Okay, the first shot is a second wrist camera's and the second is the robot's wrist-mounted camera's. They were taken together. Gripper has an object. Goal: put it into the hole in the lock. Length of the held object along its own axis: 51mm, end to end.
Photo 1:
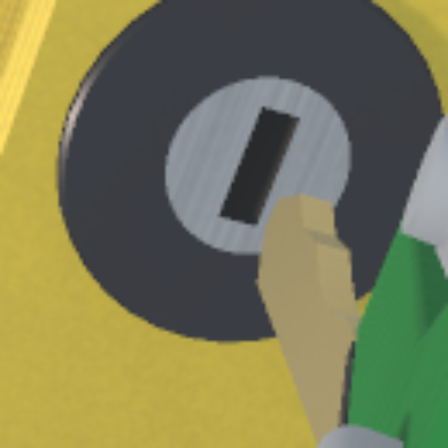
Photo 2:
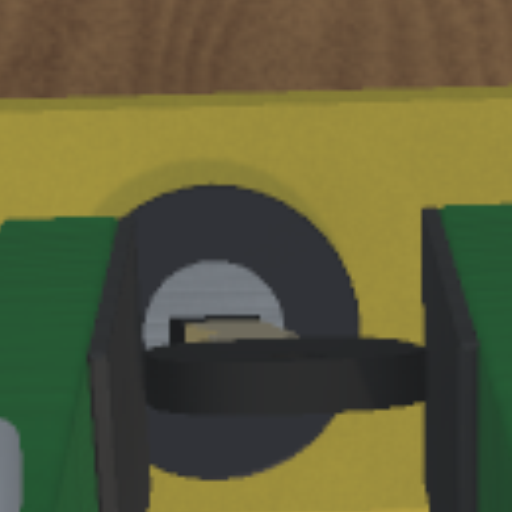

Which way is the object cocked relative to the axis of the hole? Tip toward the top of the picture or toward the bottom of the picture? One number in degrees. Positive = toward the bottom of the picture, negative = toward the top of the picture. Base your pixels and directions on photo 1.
-7.3
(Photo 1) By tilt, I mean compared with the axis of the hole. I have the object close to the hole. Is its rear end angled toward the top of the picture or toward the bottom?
Bottom
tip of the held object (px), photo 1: (287, 217)
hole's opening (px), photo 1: (259, 167)
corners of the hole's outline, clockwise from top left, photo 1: (261, 106), (300, 117), (256, 226), (218, 216)
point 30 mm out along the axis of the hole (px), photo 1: (375, 343)
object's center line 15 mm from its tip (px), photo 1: (335, 331)
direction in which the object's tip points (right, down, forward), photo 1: [-0.26, -0.53, 0.81]
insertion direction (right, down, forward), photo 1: [-0.31, -0.41, 0.86]
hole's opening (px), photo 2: (214, 331)
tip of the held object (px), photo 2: (218, 334)
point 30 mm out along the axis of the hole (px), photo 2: (208, 358)
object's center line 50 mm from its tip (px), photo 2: (305, 386)
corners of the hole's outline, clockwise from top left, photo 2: (168, 316), (258, 314), (259, 346), (169, 348)
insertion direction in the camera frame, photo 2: [0.01, 0.08, 1.00]
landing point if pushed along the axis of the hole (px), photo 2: (219, 328)
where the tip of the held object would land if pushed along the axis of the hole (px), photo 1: (259, 174)
